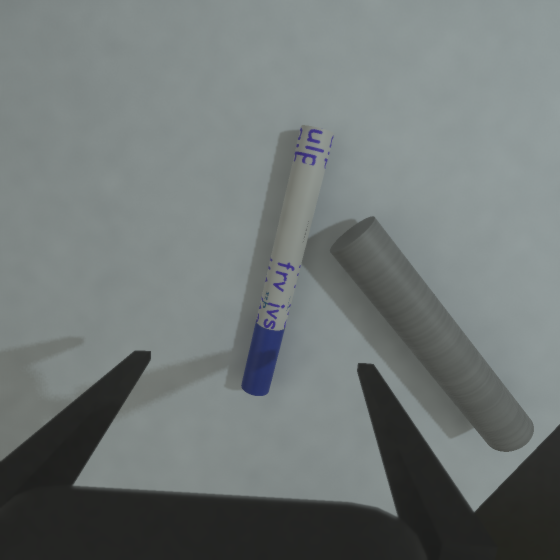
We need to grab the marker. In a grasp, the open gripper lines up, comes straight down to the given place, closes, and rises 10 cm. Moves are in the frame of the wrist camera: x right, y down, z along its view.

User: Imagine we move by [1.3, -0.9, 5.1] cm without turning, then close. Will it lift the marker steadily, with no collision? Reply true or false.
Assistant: true

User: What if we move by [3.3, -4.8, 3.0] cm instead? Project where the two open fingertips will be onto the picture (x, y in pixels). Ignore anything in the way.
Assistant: [238, 246] and [412, 255]

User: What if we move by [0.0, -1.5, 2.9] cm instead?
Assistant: [170, 313] and [345, 322]
